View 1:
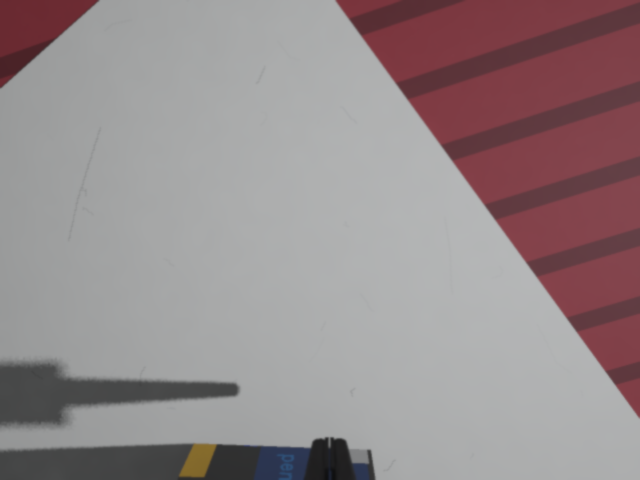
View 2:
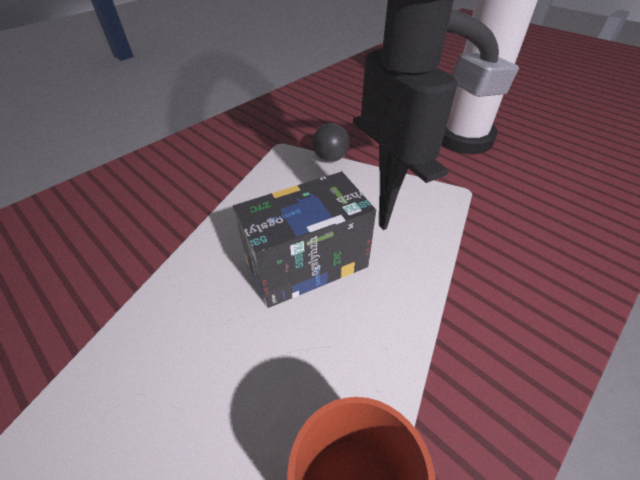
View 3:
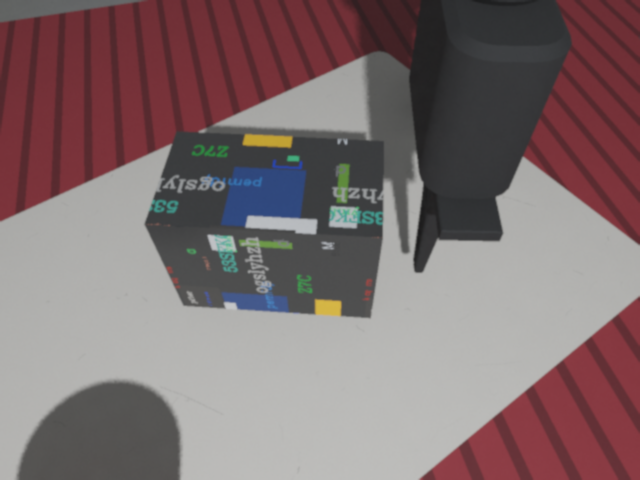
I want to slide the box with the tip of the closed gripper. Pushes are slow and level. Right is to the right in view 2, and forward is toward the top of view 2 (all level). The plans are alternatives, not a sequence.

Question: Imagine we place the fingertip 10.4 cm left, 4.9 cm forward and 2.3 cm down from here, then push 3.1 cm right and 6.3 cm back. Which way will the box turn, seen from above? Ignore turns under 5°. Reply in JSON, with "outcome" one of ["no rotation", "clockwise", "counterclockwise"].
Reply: {"outcome": "clockwise"}

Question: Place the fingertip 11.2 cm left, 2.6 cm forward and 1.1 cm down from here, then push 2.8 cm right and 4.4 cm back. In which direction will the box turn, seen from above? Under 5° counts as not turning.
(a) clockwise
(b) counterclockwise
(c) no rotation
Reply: c

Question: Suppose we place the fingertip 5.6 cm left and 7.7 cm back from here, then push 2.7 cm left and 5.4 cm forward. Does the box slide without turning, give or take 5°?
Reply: Yes.

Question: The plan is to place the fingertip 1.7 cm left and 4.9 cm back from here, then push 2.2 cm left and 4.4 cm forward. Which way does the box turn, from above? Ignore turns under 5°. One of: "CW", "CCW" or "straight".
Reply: CCW

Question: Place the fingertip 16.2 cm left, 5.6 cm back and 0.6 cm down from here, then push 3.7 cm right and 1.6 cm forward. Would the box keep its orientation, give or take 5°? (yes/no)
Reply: yes

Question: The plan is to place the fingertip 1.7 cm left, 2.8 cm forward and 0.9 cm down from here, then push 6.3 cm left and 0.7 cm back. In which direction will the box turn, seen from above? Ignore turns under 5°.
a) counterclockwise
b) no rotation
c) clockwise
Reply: a

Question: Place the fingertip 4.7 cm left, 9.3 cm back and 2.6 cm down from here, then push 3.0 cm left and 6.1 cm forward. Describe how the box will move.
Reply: It slides along with almost no turn.

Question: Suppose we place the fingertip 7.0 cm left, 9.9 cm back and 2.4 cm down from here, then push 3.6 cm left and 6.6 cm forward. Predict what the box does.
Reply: It slides, and turns clockwise by about 35° (seen from above).
